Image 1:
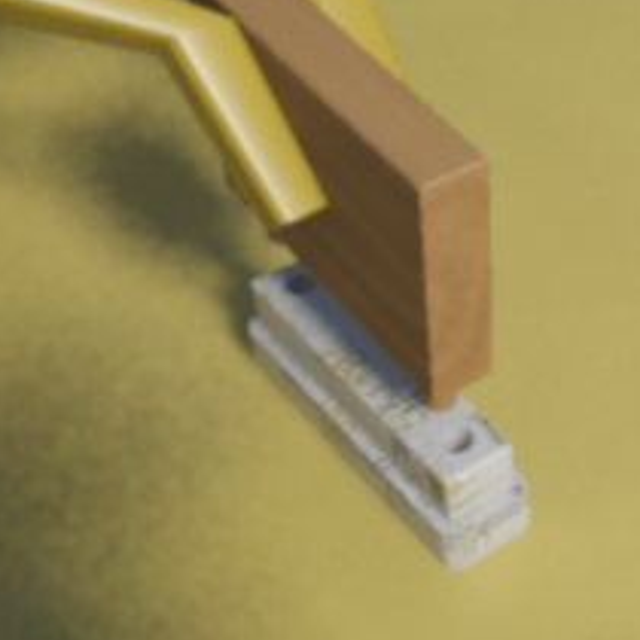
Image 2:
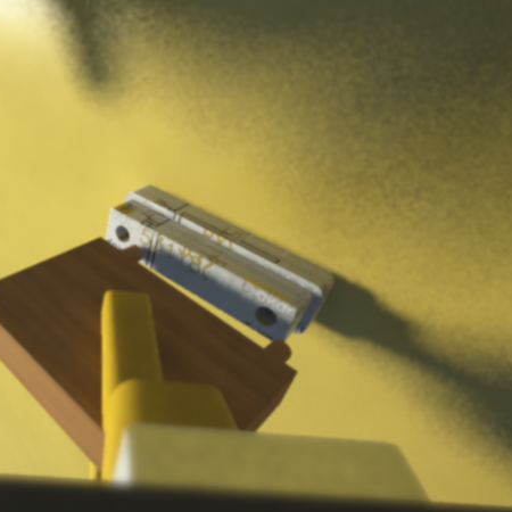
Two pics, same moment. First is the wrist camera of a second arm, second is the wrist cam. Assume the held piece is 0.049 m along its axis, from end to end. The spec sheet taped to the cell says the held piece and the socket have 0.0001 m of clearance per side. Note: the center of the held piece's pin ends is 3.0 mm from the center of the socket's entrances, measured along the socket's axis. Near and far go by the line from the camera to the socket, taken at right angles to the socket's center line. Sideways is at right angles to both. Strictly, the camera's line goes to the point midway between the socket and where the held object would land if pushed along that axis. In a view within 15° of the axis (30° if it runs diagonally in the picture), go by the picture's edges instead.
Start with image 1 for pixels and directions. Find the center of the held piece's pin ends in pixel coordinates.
(358, 315)
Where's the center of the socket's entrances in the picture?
(373, 358)
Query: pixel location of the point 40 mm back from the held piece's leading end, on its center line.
(332, 111)
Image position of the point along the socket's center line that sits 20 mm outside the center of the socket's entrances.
(357, 260)
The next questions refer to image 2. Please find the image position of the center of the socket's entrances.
(187, 271)
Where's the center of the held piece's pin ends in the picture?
(201, 295)
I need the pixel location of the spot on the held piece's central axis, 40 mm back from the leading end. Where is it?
(84, 372)
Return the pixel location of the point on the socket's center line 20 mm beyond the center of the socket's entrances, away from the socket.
(141, 304)
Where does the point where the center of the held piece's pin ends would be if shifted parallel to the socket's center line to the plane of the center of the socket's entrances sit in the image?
(207, 290)
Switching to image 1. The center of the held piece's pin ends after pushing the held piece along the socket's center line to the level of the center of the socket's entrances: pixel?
(360, 329)
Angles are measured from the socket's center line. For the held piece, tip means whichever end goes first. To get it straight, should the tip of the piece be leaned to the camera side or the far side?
Lean it 4° to the camera side.
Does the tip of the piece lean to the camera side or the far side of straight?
It leans to the far side, by 4°.
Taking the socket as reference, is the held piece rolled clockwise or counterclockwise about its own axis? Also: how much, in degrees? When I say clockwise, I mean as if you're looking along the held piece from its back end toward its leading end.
0°
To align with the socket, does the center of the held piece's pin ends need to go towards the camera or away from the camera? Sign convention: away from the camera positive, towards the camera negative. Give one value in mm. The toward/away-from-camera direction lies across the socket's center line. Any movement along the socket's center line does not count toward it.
-7.0
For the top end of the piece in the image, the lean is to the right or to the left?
right
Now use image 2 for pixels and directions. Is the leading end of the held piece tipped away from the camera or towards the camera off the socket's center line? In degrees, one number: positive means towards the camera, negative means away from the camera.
2
